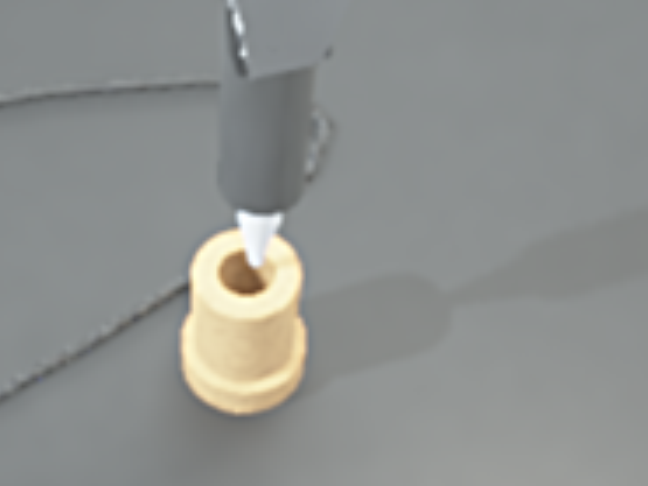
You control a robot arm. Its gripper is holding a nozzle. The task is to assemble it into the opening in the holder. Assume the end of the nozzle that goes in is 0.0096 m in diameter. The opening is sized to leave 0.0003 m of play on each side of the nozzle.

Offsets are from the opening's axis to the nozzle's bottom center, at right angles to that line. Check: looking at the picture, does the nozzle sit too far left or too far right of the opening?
Too far right

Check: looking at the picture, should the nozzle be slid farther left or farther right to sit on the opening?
Farther left
